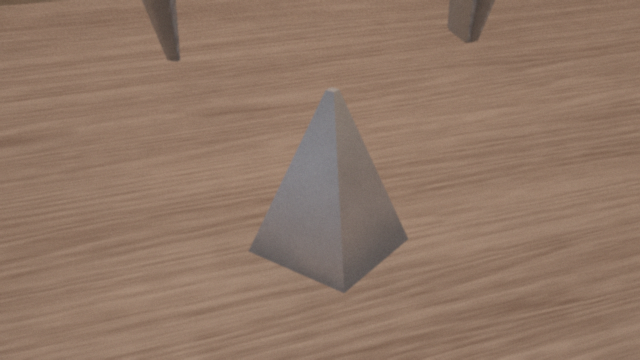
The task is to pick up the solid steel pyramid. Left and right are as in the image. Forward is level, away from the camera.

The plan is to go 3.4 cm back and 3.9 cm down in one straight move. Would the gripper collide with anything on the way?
No
